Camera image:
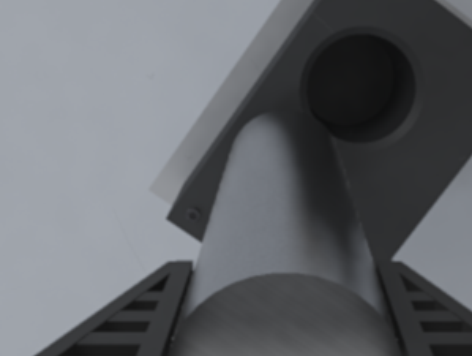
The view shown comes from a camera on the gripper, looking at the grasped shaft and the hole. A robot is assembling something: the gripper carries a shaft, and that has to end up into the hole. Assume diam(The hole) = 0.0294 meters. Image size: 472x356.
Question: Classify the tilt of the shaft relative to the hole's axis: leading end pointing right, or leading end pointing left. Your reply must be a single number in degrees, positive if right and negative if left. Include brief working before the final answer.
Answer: Leading end at (284, 164)
50 mm back along its center line: (284, 237)
If it were straight, that would be at (291, 221)
The difference has a component of 6.6 px left
At about 5.46 px/mm, that's 6.6 / 5.46 = 1.2 mm
Its tail end leans asin(1.2 / 50) = 1° that way, so its leading end points right
So: 1
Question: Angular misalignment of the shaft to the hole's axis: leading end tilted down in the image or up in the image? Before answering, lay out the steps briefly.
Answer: Leading end at (284, 164)
50 mm back along its center line: (284, 237)
If it were straight, that would be at (291, 221)
The difference has a component of 15.9 px down in the image
At about 5.25 px/mm, that's 15.9 / 5.25 = 3.0 mm
Its tail end leans asin(3.0 / 50) = 3° that way, so its leading end points up in the image
So: up
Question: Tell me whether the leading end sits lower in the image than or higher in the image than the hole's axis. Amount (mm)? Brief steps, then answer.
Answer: Leading end at (284, 164), hole at (362, 90)
Gap along the axis ≈ 9.4 mm
Pushed straight in, it lands at (283, 156)
Its miss has a component of 66.4 px down in the image
Scale that way ≈ 3.72 px/mm
Offset = 66.4 / 3.72 = 17.8 mm
So: 17.8 mm lower
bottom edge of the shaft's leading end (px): (284, 216)
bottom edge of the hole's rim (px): (361, 144)
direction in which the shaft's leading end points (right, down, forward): [0.00, -0.25, 0.97]
